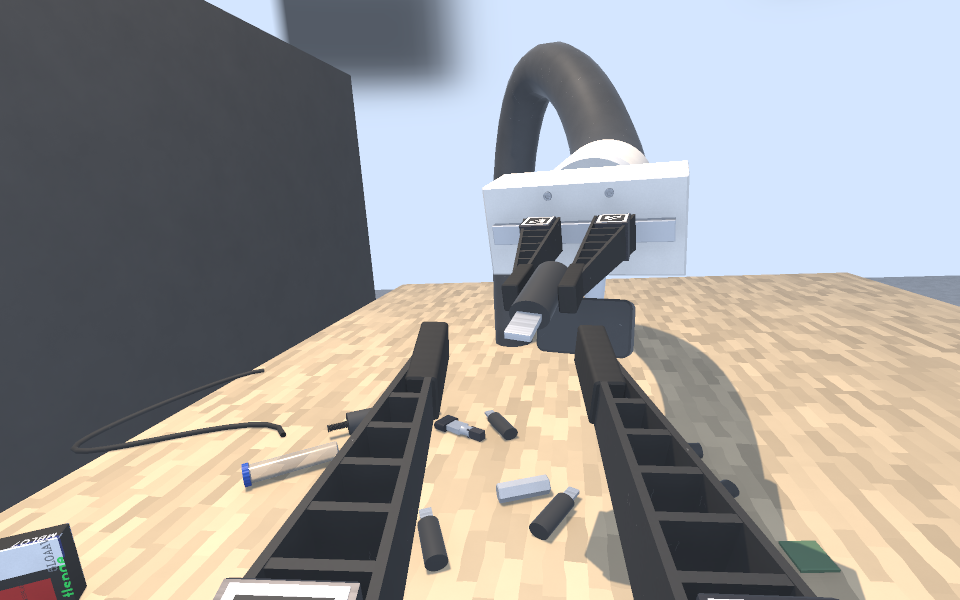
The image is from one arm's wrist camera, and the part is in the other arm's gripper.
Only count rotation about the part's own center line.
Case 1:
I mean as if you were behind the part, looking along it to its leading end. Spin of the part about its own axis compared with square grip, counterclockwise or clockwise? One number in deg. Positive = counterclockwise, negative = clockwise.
6
